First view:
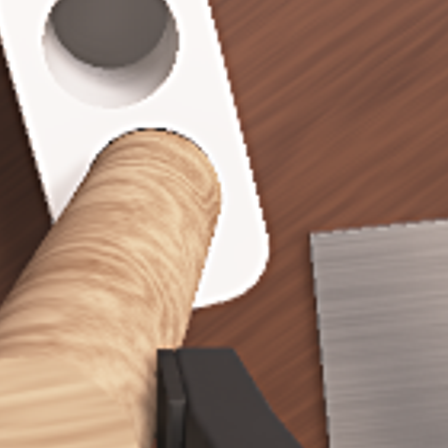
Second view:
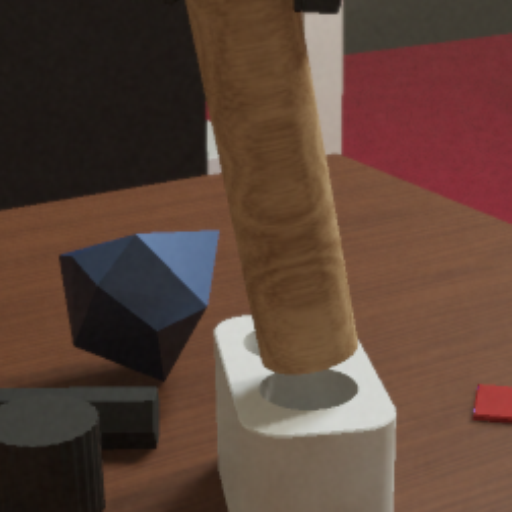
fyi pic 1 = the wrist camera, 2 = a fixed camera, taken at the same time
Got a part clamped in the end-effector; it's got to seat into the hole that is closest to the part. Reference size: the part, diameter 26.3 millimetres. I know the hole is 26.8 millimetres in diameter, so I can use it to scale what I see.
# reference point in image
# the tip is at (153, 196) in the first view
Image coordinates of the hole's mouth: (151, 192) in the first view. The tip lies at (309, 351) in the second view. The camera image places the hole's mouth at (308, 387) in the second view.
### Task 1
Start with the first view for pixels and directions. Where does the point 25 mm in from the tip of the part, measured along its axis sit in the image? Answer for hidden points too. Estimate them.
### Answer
(134, 238)
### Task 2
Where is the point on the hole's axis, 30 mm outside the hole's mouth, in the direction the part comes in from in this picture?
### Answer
(157, 237)
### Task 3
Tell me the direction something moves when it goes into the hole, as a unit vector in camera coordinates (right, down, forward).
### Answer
[0.04, -0.22, 0.98]
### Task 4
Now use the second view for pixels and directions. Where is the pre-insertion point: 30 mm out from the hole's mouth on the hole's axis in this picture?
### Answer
(308, 283)
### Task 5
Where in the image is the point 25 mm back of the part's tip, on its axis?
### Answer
(293, 265)
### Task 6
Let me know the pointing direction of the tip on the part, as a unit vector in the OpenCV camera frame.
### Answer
[0.17, 0.89, 0.42]
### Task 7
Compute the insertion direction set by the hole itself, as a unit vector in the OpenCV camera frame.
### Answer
[0.00, 0.91, 0.41]
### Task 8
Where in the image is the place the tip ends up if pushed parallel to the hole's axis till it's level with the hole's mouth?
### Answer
(309, 384)
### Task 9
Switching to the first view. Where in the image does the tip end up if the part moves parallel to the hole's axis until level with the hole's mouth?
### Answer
(151, 182)
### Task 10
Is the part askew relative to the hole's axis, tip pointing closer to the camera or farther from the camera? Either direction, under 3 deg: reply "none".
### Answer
none
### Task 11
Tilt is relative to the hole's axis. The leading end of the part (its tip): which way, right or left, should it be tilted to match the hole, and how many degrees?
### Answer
Left, 10.0°
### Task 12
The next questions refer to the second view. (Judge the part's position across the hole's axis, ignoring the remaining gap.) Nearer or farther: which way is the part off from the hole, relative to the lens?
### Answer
Farther
